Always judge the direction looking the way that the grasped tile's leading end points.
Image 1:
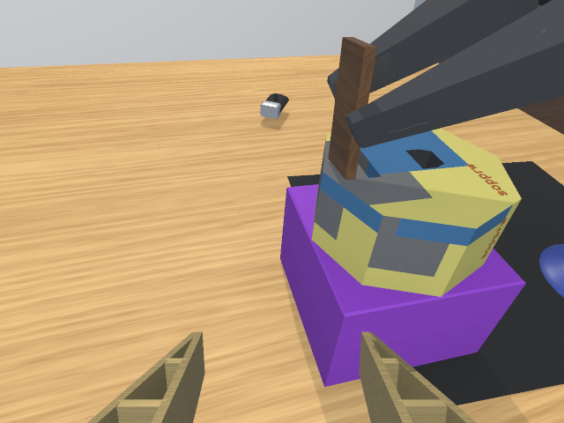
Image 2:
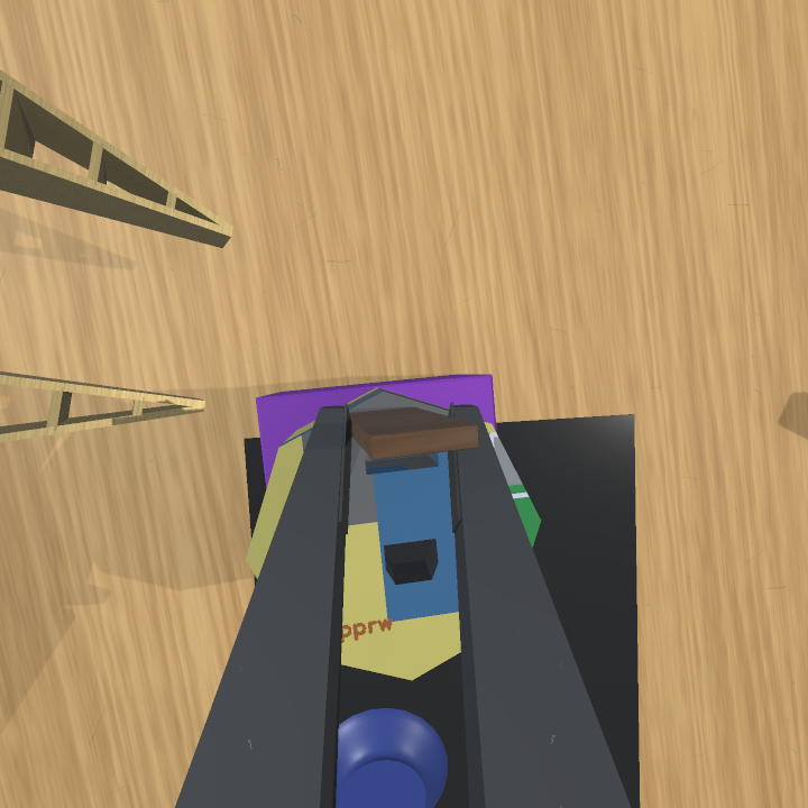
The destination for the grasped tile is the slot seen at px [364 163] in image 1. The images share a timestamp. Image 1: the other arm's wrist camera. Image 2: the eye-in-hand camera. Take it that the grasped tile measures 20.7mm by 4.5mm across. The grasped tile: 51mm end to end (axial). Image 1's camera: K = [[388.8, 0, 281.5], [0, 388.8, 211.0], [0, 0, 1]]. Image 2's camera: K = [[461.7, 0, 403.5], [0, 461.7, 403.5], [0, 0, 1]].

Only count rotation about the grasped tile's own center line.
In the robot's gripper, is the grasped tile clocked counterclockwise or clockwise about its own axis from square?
counterclockwise
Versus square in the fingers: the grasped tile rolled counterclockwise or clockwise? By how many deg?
counterclockwise, 4°
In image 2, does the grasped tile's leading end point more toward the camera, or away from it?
away
